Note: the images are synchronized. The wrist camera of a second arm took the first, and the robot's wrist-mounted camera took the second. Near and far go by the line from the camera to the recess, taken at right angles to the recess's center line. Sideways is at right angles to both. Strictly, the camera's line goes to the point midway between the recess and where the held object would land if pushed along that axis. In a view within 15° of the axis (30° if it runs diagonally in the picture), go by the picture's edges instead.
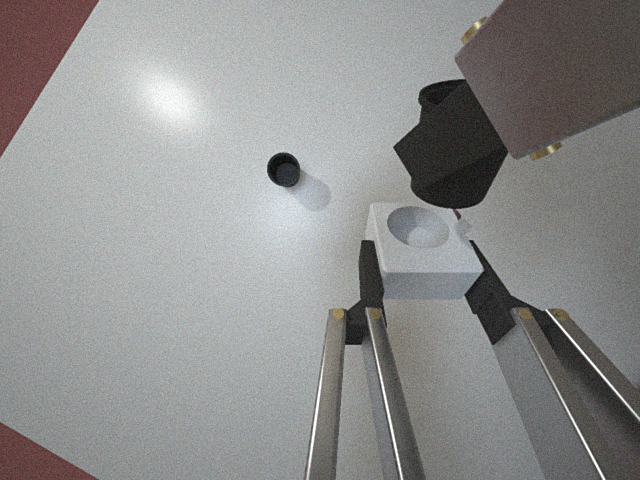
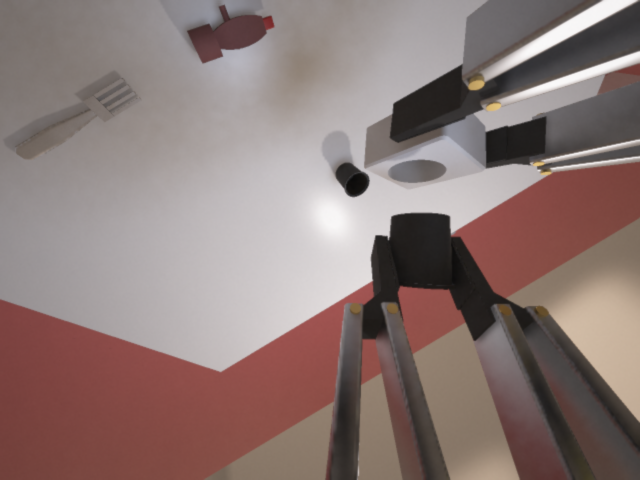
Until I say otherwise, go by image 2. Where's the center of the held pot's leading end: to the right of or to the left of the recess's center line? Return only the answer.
Right
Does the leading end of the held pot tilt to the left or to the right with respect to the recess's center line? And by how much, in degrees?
0.4° left
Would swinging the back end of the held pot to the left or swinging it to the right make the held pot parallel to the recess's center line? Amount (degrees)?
0.4° left
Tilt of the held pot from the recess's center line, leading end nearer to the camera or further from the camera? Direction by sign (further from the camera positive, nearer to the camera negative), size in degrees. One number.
-4.8
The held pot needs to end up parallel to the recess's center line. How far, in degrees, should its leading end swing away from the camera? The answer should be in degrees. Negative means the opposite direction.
4.8
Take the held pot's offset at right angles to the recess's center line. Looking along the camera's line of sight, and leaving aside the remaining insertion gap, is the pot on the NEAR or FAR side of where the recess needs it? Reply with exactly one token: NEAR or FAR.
NEAR
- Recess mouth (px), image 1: (417, 225)
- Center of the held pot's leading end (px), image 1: (446, 187)
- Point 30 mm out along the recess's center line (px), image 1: (435, 177)
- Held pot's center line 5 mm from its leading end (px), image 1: (449, 177)
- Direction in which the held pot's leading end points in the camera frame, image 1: [0.07, 0.70, 0.71]
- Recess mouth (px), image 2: (415, 172)
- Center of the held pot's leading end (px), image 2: (419, 217)
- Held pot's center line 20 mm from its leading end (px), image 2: (418, 253)
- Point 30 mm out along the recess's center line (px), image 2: (413, 221)
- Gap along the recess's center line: 28.9 mm
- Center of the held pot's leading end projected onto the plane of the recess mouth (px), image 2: (421, 167)
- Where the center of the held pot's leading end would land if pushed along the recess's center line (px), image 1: (426, 233)
